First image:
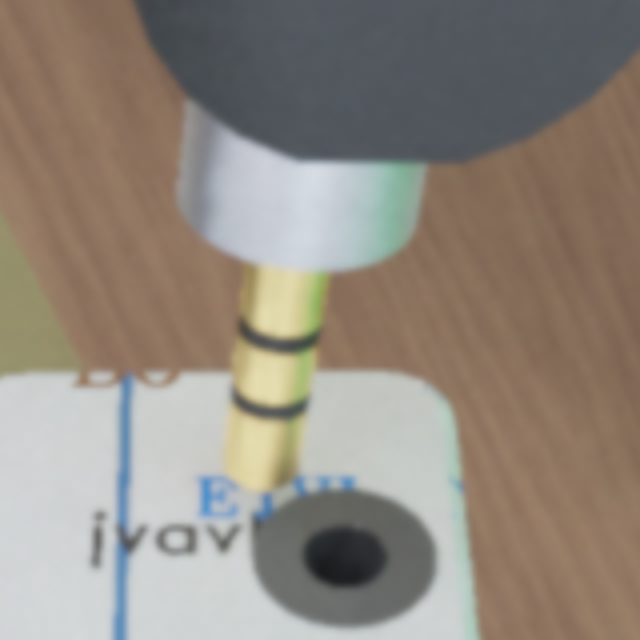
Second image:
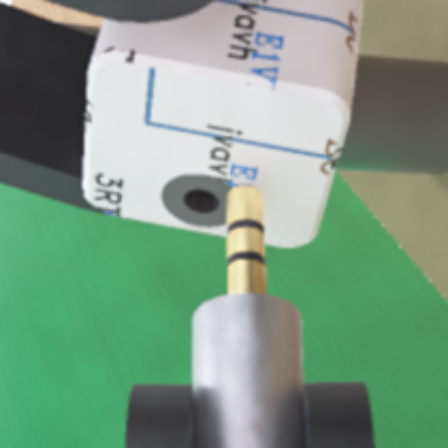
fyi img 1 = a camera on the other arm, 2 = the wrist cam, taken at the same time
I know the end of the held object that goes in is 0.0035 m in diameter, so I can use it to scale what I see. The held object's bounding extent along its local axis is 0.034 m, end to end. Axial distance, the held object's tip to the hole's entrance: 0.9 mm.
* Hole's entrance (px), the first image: (344, 556)
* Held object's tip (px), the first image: (259, 474)
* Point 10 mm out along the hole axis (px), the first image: (354, 394)
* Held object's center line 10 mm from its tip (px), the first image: (285, 286)
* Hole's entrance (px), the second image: (201, 201)
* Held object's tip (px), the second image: (245, 192)
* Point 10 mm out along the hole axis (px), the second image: (184, 280)
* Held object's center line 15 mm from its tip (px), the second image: (247, 329)
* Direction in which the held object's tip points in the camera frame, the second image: [0.01, -0.86, 0.52]
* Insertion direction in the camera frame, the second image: [0.16, -0.78, 0.61]
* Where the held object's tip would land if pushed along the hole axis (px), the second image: (246, 185)
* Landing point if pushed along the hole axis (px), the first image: (258, 488)
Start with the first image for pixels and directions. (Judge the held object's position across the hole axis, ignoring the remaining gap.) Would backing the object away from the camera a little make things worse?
Yes
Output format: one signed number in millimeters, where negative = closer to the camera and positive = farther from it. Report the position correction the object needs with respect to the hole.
-3.9
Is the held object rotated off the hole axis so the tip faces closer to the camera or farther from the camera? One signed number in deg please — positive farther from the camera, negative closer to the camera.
-10
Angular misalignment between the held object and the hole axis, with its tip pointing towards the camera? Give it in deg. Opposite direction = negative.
10
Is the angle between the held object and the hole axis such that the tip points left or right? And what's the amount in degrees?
5° left
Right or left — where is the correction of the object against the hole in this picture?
Right
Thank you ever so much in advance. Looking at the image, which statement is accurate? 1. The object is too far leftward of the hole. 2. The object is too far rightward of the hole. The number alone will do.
1
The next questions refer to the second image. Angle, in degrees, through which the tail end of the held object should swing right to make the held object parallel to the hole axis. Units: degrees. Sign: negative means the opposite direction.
-9
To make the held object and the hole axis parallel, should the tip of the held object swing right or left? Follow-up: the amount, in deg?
9° right
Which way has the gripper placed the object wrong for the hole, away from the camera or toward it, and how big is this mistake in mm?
Toward the camera, 3.7 mm.
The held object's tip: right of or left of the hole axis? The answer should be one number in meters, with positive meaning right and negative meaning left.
0.0041
